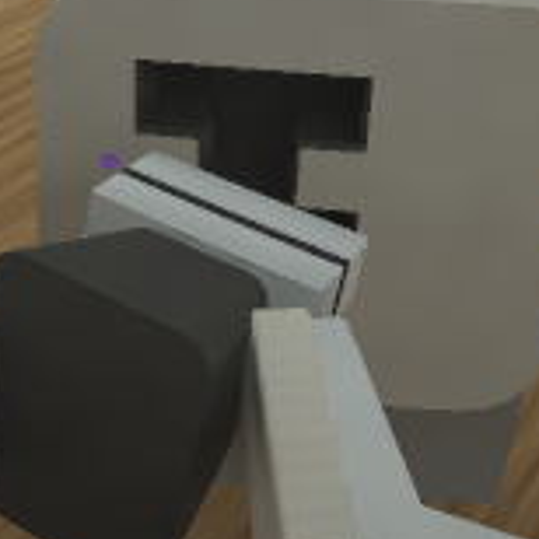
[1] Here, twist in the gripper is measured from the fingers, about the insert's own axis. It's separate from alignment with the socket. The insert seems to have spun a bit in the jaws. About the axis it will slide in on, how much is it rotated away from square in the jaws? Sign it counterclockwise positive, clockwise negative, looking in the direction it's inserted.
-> -9°

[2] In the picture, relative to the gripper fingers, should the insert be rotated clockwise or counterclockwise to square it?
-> It should be rotated counterclockwise.

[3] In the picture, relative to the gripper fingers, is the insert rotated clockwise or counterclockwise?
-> It's rotated clockwise.

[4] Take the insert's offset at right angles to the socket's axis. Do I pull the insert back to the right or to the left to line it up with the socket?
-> left

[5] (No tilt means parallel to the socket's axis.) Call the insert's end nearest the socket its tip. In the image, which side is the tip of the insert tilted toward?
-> Right

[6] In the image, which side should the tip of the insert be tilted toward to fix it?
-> Left

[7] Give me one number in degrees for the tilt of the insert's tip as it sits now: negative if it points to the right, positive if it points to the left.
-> -22°

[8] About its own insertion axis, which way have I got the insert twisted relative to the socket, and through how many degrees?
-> Clockwise, through 7 degrees.

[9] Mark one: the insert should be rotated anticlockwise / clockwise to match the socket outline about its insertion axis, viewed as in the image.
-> anticlockwise

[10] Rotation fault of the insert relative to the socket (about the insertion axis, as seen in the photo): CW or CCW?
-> CW

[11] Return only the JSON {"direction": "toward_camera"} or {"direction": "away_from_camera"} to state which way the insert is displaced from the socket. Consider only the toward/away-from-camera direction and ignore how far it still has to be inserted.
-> {"direction": "away_from_camera"}

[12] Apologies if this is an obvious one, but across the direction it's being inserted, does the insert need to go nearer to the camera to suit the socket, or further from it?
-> nearer

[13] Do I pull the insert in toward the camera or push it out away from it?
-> Pull it in toward the camera, 5.1 mm.
